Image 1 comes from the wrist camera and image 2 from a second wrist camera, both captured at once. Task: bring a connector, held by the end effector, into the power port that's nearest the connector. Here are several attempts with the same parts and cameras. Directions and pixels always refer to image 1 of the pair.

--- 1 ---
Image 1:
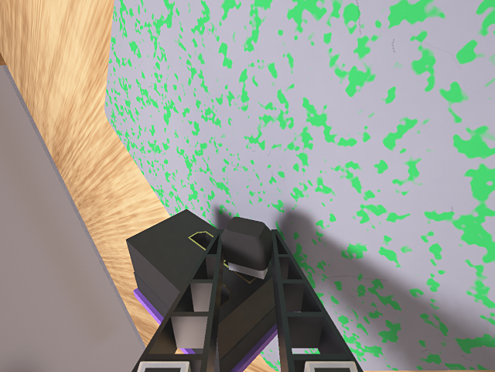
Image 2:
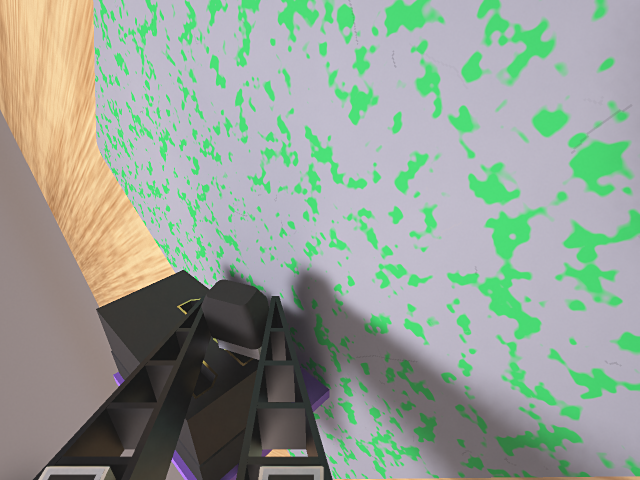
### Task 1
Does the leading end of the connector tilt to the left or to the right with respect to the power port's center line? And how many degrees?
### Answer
Right, 4°
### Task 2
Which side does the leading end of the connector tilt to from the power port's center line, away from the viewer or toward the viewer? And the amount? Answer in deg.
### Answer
Away, 4°
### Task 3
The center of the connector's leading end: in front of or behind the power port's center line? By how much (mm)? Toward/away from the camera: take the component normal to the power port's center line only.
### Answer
In front, 4 mm
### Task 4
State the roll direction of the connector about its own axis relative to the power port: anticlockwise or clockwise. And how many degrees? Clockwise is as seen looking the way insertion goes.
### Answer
Anticlockwise, 21°

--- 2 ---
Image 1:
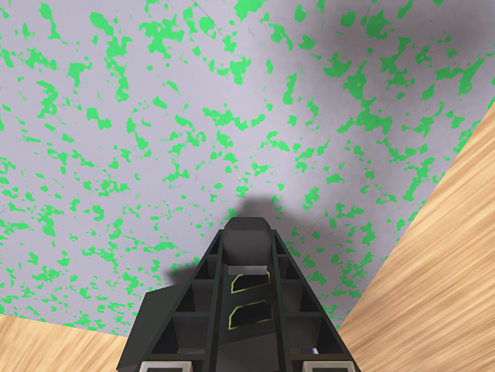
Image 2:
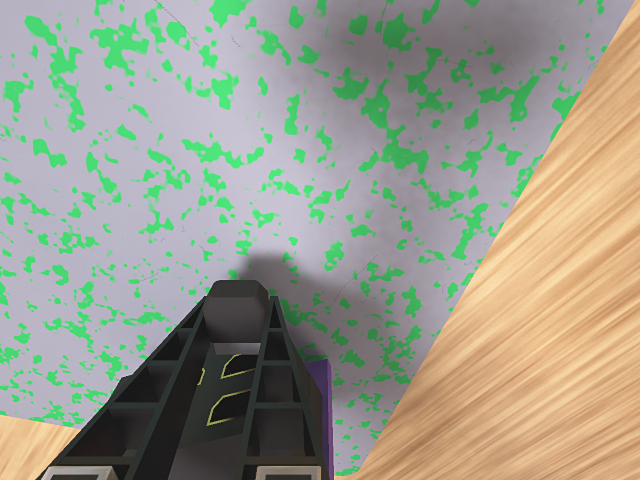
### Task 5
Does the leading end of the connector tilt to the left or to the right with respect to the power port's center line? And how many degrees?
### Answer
Left, 19°
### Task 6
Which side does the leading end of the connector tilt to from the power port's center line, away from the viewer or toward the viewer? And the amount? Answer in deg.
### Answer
Away, 9°
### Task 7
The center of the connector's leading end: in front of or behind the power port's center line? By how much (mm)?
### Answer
Behind, 2 mm
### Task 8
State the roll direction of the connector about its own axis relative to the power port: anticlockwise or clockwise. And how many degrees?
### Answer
0°

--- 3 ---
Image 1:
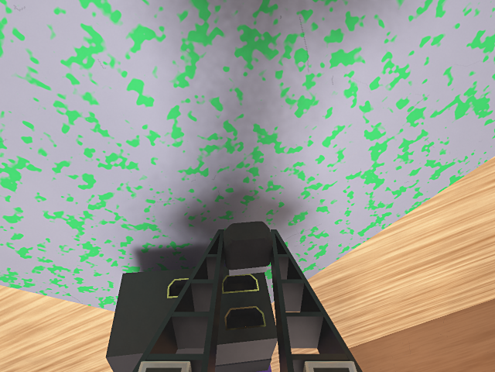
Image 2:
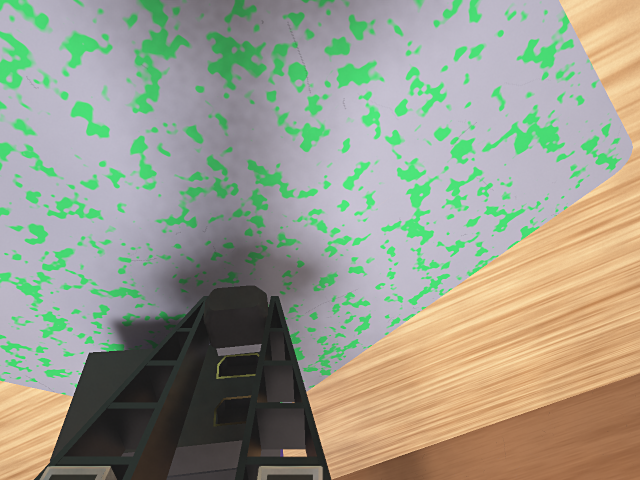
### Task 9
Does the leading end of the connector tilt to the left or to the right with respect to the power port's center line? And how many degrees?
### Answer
Right, 4°
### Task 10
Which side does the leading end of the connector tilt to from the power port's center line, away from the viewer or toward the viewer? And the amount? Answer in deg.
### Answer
Away, 2°
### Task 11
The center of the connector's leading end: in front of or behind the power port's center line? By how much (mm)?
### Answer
In front, 4 mm
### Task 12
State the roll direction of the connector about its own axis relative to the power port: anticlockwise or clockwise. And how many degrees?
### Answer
Clockwise, 1°
